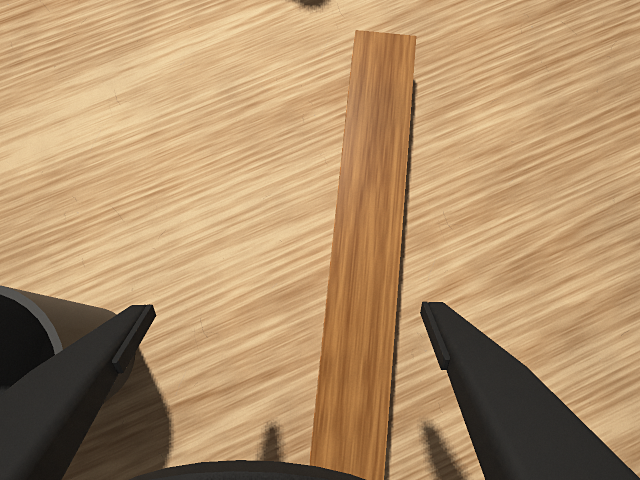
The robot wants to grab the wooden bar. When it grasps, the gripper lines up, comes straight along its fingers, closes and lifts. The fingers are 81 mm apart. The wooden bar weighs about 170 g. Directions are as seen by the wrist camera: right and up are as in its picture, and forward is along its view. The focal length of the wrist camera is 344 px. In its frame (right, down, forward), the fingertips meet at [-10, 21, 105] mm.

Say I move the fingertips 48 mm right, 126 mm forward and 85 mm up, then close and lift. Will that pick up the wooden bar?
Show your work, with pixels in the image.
Open fingertips: [316, 144] and [437, 143]
Their height above the table: 6 mm
Way in: clear.
The fingers overlap it by 31 mm from their tips.
Width at the pads: 41 mm
Once gripped, the pads press on it about 10° from head-on.
Weight: about 170 g
Center of mass: [364, 237]
The pads can hold that.
Answer: Yes
